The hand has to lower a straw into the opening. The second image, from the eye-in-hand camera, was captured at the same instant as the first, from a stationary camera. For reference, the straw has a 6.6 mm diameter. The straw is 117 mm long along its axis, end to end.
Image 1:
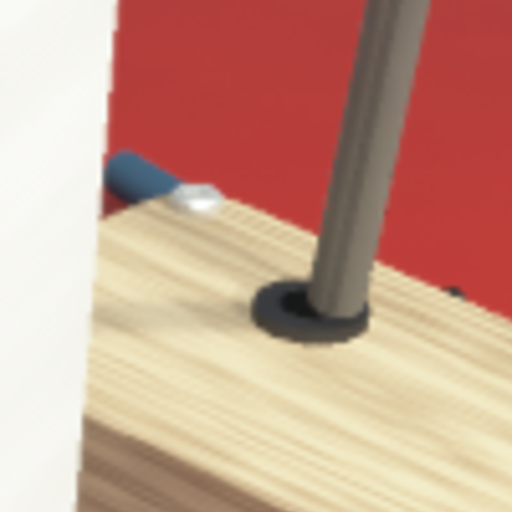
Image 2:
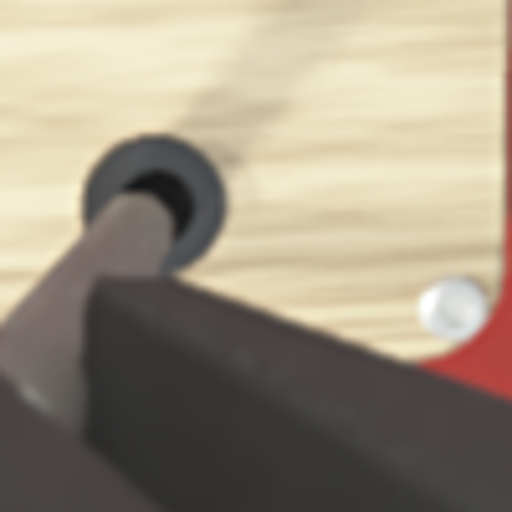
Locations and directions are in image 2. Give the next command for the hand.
Tilt the straw's back end 18 degrees to the right and 12 degrees toward the bottom of the picture, pivoting on its leading end. Shift the straw 2.2 mm to the right and 1.6 mm toward the top of the picture. Then push it straight in.
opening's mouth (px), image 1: (311, 304)
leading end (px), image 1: (336, 296)
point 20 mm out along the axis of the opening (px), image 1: (322, 140)
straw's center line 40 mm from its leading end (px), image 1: (389, 43)
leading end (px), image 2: (135, 230)
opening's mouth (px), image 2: (156, 208)
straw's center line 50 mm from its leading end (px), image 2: (96, 288)
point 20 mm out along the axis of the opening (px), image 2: (221, 277)
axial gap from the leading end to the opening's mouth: 1.4 mm
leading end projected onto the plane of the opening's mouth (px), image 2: (131, 226)
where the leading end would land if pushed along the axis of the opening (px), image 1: (335, 307)
